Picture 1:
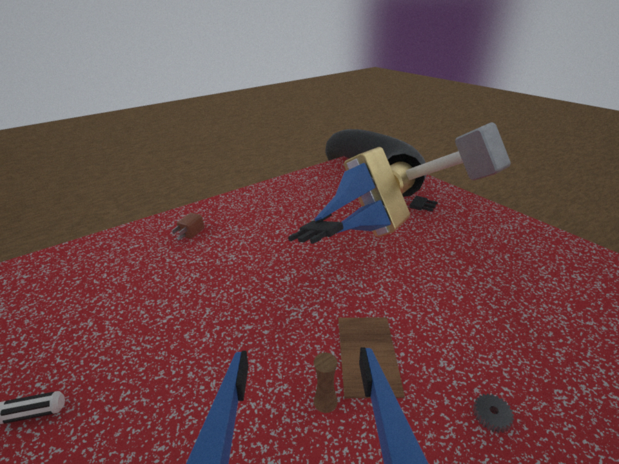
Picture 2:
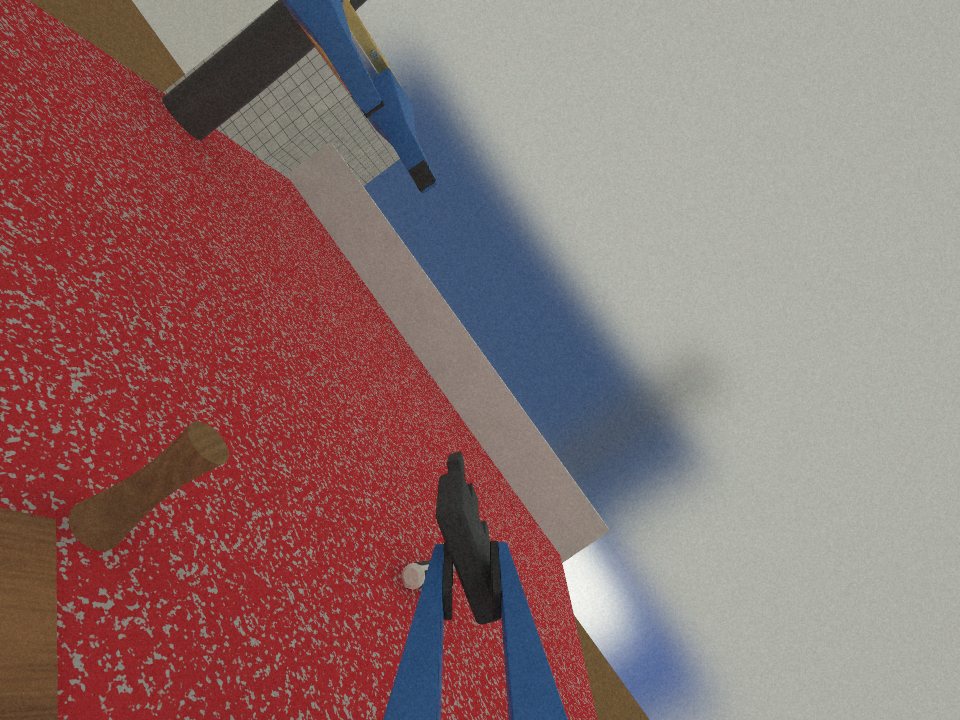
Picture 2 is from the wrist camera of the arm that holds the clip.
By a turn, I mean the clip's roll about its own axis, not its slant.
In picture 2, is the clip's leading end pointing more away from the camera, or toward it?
away
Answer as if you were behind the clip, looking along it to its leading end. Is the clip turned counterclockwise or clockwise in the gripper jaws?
counterclockwise
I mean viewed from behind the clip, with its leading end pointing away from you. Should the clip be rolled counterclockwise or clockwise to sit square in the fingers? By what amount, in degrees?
17 degrees clockwise
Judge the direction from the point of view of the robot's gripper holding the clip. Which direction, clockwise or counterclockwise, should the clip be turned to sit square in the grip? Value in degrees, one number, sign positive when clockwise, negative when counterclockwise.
17
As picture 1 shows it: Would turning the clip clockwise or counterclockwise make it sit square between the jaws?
counterclockwise
